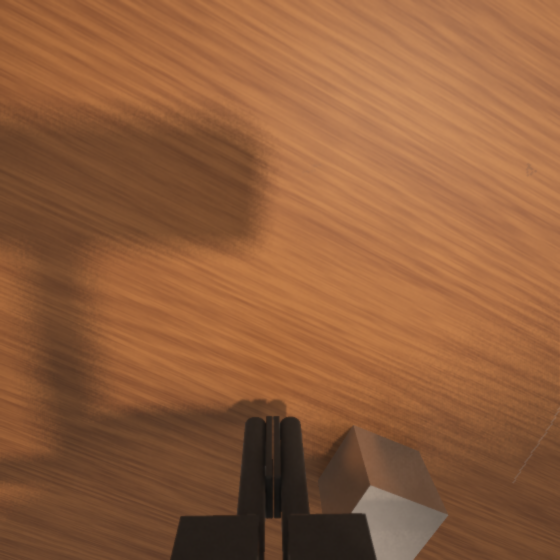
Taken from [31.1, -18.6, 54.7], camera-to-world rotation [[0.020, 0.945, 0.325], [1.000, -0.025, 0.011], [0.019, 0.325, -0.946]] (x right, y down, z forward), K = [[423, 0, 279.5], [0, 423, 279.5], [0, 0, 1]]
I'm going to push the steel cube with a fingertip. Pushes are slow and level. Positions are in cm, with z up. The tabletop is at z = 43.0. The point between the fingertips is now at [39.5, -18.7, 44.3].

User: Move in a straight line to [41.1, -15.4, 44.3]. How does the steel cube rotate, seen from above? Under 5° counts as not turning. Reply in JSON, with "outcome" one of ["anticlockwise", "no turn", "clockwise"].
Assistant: {"outcome": "clockwise"}

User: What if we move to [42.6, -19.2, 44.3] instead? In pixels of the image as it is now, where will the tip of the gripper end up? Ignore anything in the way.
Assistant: [262, 513]

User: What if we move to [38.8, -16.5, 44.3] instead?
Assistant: [349, 412]
